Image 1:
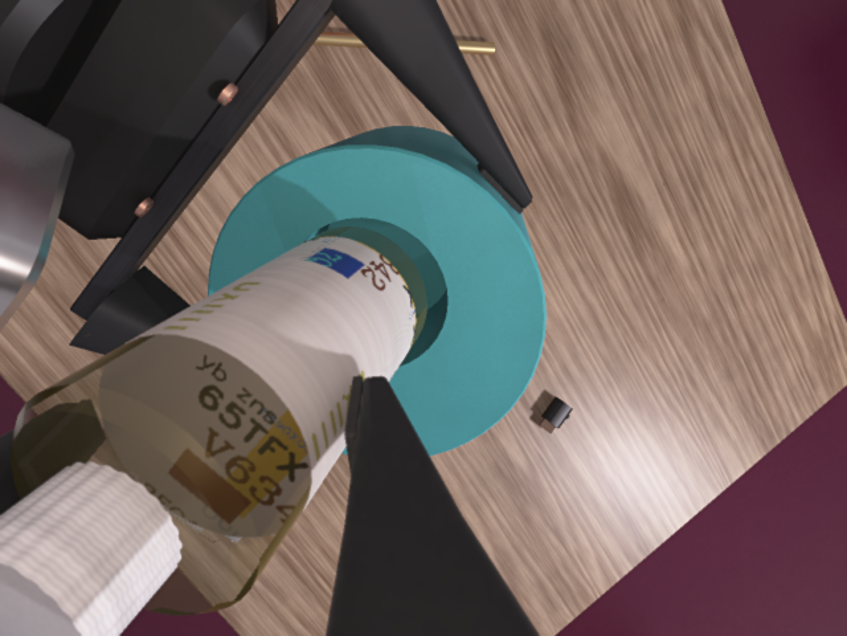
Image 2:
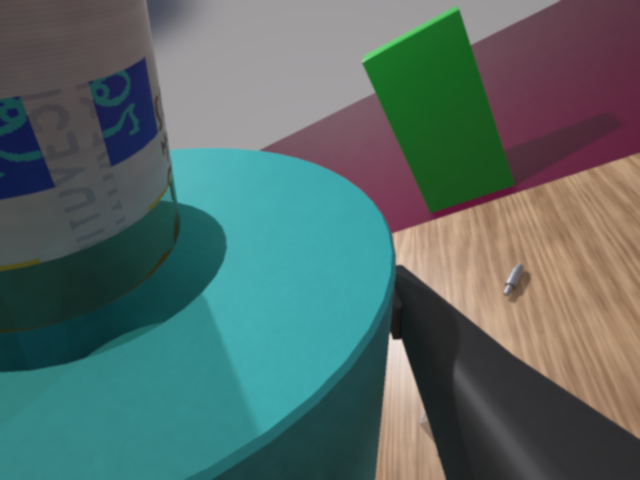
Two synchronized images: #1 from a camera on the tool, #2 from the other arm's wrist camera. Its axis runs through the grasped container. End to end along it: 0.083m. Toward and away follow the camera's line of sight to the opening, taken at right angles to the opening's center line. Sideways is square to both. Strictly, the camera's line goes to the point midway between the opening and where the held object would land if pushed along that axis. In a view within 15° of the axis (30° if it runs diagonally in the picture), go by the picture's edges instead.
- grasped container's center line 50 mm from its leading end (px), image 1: [232, 415]
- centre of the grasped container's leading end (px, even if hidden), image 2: [57, 244]
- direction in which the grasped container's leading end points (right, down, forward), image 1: [0.27, -0.40, 0.88]
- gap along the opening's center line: 4.9 mm
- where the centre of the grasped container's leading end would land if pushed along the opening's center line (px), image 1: [365, 286]

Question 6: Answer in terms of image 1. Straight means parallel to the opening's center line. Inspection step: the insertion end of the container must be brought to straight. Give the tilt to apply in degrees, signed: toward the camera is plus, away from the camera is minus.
-5.3°
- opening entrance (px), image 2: [93, 262]

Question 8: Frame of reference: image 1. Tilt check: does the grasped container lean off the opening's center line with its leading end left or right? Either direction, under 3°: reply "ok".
right

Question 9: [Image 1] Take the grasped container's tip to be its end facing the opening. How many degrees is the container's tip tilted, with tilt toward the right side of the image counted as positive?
8.5°

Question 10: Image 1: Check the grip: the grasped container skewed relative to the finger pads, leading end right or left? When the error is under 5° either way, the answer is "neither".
right

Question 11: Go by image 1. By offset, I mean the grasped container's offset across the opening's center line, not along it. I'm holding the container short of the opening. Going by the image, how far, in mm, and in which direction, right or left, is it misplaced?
1.6 mm, left

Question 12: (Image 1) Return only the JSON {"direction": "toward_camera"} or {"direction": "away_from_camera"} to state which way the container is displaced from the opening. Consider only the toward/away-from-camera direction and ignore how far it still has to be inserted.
{"direction": "toward_camera"}

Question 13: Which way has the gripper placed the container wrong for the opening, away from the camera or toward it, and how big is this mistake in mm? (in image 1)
Toward the camera, 2.7 mm.
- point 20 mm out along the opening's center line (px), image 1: [346, 334]
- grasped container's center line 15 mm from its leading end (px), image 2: [14, 145]
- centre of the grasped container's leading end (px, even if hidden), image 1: [361, 294]
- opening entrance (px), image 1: [366, 299]
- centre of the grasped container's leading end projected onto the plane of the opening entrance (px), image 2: [70, 272]

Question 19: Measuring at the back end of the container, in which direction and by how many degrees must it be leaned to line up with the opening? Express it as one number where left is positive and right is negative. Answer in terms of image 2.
+2.0°
